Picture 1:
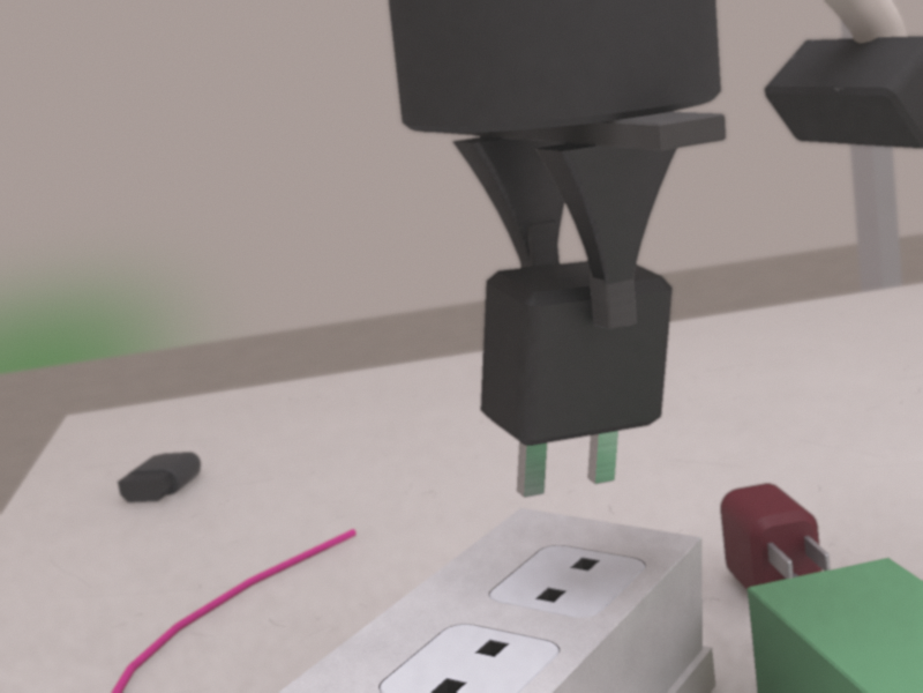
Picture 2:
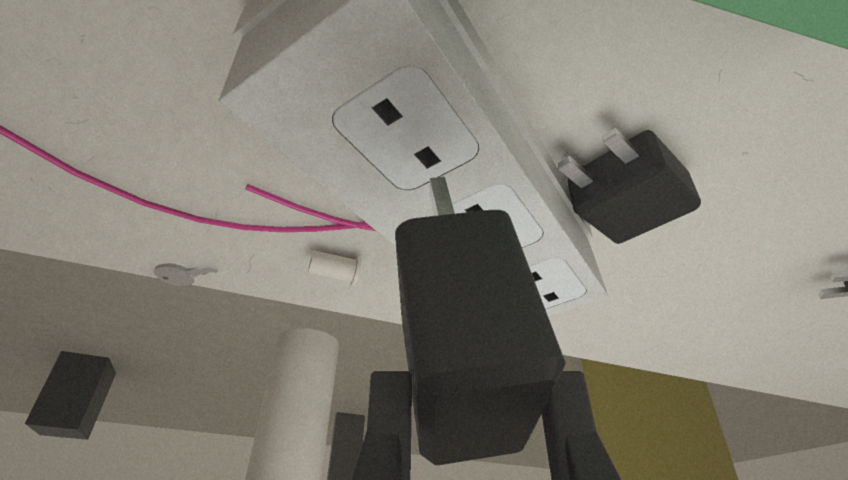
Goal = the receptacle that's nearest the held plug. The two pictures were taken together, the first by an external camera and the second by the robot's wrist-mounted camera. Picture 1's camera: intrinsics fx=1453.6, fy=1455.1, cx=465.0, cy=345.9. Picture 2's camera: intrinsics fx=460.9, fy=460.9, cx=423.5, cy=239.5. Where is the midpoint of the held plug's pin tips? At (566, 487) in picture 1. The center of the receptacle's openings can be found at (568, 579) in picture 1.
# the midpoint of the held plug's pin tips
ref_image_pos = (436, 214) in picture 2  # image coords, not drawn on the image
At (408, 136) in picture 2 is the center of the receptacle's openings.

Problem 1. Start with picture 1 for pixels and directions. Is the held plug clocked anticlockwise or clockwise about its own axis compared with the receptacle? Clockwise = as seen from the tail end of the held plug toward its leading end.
clockwise
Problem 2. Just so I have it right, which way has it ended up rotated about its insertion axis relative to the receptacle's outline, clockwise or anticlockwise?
Clockwise
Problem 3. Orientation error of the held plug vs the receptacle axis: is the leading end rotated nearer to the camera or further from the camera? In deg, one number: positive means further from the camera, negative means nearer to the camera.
3
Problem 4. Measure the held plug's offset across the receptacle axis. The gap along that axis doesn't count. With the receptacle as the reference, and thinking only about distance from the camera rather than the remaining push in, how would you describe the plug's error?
Closer to the camera than the target
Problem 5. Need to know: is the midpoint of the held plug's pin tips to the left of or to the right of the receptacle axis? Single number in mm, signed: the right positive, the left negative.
0
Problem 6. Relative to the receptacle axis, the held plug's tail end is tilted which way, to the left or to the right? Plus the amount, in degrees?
right, 5°
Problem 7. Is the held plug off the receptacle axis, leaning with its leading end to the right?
no
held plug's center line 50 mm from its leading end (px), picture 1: (577, 309)
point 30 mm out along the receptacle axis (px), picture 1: (565, 477)
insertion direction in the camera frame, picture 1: [0.05, 0.96, 0.27]
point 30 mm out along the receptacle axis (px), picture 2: (412, 206)
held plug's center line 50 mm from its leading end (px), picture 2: (475, 383)
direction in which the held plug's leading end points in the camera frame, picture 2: [-0.15, -0.74, 0.66]
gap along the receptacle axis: 30 mm
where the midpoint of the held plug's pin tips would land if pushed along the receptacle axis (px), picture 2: (429, 144)
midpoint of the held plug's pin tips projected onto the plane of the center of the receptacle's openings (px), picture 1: (569, 590)
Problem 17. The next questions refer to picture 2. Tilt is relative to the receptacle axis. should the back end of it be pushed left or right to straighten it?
left
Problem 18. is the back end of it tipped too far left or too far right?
right
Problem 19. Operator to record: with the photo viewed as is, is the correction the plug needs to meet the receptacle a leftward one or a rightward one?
Leftward
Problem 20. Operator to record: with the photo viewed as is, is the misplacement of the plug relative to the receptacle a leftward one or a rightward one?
Rightward
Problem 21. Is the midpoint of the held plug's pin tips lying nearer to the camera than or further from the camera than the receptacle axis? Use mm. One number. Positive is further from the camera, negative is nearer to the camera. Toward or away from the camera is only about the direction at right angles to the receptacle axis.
4
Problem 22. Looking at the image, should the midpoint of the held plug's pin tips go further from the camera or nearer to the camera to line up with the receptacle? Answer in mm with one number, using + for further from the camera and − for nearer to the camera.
-4
